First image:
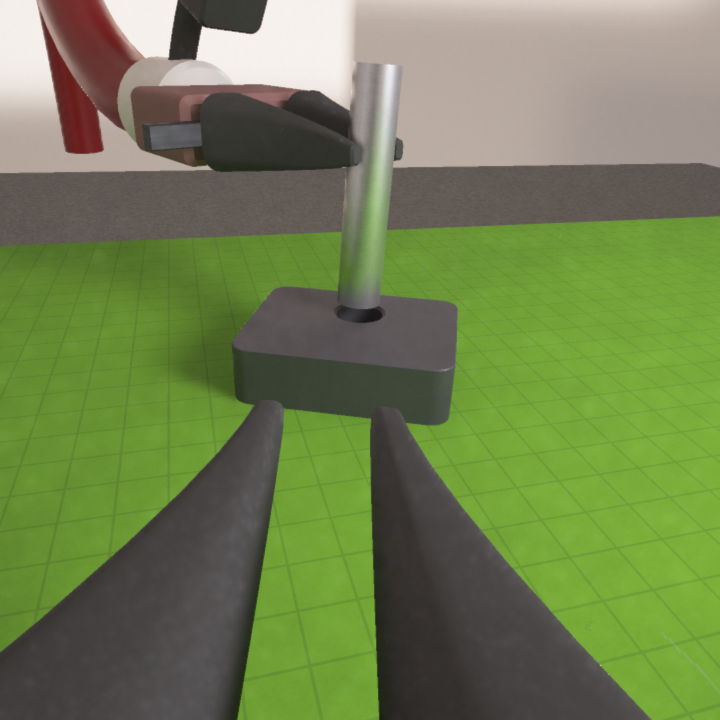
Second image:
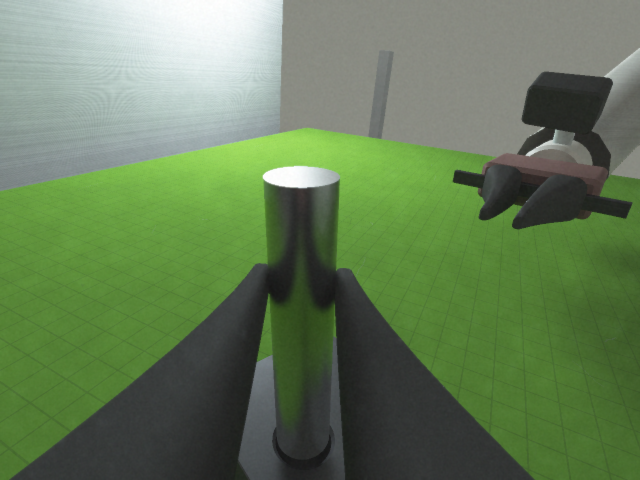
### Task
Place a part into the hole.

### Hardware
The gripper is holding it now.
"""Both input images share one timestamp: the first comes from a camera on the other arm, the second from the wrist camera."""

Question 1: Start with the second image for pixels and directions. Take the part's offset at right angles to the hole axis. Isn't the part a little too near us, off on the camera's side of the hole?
Yes
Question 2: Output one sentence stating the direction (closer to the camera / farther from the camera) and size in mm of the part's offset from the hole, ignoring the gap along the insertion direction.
The part is 1.5 mm closer to the camera.
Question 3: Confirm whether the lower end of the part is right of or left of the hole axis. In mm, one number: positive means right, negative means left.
-0.4
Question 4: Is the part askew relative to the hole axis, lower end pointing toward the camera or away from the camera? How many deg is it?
0.0 degrees
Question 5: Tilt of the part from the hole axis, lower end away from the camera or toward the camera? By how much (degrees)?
0.0 degrees
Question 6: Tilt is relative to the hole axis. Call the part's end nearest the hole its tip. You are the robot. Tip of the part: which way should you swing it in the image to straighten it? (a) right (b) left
b
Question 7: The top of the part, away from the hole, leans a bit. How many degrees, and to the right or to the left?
3.2° to the left
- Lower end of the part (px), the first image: [358, 301]
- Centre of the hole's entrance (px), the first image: [359, 312]
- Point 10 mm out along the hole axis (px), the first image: [360, 289]
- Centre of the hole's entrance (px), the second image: [303, 438]
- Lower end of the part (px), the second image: [303, 433]
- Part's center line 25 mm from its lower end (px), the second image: [302, 380]
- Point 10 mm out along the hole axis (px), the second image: [305, 418]
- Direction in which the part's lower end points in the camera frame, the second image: [-0.02, 0.90, 0.43]
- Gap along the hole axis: 4.4 mm
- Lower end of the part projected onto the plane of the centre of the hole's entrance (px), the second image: [302, 442]
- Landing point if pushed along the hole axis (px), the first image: [358, 310]
